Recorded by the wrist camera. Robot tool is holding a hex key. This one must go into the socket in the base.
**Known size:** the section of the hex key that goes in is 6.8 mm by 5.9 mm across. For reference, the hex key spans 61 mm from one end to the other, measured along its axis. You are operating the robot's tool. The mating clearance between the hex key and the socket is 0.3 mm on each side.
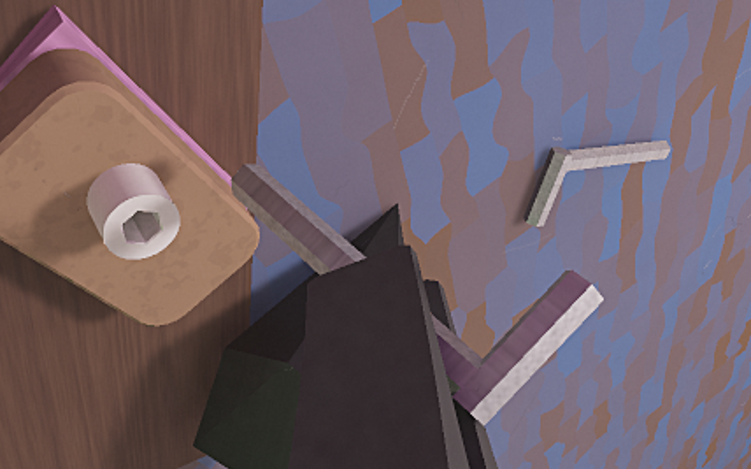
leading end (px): [244, 178]
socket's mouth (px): [142, 228]
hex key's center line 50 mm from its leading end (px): [447, 359]
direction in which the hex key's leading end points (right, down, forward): [-0.62, -0.63, 0.47]
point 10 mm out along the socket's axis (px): [162, 264]
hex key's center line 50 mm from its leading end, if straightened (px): [390, 386]
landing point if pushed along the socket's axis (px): [239, 171]
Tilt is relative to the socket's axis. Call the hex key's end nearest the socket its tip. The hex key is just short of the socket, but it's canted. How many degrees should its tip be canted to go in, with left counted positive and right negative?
-11°
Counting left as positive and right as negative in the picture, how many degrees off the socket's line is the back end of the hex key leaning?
-11°
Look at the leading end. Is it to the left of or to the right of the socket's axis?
right
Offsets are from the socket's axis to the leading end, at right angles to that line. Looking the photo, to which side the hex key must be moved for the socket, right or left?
Left
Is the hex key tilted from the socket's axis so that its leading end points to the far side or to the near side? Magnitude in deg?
near side, 5°
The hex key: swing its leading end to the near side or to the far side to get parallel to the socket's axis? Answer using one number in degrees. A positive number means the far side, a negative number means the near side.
5
